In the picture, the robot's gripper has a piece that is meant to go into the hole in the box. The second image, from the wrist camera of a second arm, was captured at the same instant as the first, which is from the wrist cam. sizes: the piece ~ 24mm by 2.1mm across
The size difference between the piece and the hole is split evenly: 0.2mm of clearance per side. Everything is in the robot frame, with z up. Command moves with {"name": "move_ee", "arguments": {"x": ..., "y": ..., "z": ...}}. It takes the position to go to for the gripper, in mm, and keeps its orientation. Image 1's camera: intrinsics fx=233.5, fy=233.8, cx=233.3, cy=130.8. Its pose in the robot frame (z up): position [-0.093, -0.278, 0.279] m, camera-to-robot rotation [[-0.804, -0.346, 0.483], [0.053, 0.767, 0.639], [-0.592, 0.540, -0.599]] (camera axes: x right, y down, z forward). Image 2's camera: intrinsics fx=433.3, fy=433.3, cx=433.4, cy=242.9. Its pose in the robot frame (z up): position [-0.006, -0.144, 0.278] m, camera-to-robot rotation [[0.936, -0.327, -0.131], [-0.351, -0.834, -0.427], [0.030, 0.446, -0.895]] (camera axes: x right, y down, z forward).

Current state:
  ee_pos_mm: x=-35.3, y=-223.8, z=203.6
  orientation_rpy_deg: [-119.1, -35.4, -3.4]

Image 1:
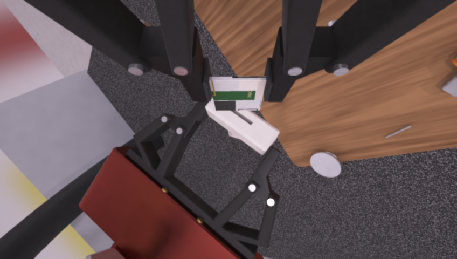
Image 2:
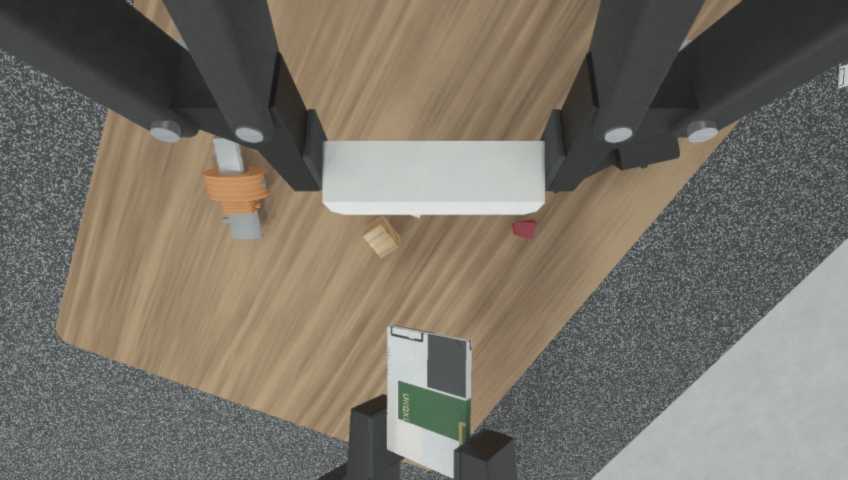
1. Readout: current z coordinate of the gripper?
203.6
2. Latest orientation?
[-119.1, -35.4, -3.4]
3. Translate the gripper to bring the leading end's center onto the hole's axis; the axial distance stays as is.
{"name": "move_ee", "arguments": {"x": -30.6, "y": -228.6, "z": 197.8}}
